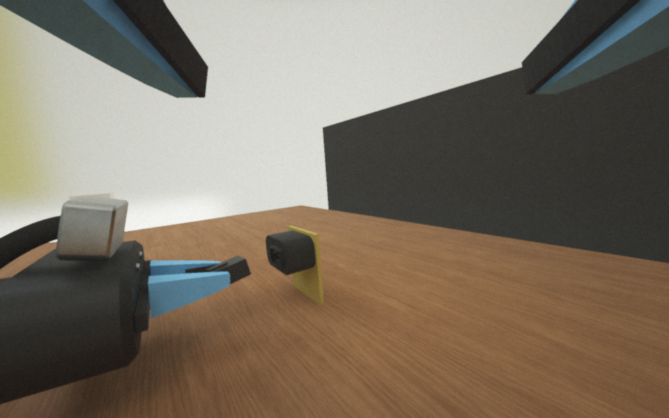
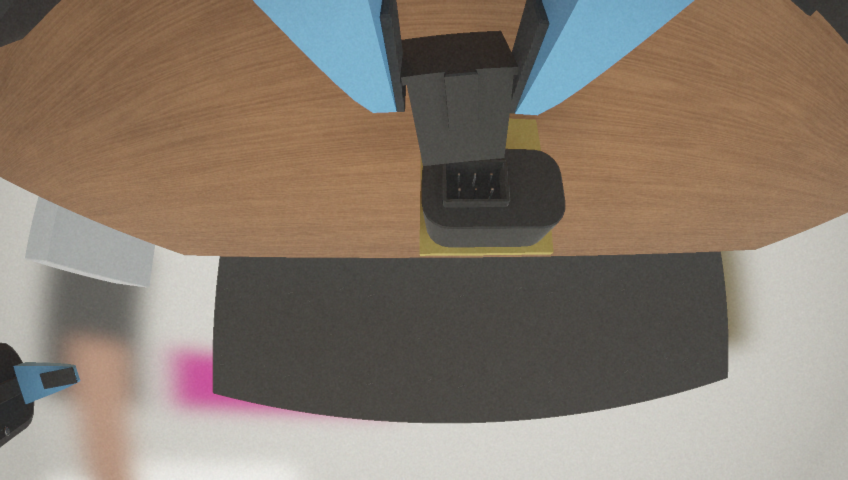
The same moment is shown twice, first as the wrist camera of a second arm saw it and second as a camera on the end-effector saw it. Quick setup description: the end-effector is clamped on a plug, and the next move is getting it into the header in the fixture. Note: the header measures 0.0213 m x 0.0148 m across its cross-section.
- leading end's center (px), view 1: (244, 264)
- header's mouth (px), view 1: (275, 257)
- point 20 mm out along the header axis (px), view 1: (254, 262)
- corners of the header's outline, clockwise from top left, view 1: (270, 247), (278, 252), (280, 267), (271, 262)
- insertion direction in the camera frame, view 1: [0.82, -0.14, 0.56]
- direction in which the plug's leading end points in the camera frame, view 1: [0.76, -0.32, 0.56]
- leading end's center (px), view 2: (460, 141)
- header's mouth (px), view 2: (476, 179)
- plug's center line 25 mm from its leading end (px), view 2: (456, 65)
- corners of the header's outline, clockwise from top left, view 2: (445, 162), (503, 162), (506, 199), (446, 199)
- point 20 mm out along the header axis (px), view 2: (481, 151)
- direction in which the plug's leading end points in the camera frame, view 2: [0.12, 0.42, 0.90]
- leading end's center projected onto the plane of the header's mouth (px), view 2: (457, 187)
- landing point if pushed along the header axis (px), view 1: (277, 256)

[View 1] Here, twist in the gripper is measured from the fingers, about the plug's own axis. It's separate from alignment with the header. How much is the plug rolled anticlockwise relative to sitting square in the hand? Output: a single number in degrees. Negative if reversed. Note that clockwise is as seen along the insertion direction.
4

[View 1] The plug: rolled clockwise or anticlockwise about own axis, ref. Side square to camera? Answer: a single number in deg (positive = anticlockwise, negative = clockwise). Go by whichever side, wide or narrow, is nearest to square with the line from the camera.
-16

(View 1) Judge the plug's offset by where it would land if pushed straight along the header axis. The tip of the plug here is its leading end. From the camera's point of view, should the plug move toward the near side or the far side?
Toward the far side.

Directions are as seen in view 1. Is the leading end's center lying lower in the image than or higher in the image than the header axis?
higher

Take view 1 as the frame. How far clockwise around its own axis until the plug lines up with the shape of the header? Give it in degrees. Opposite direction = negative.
5
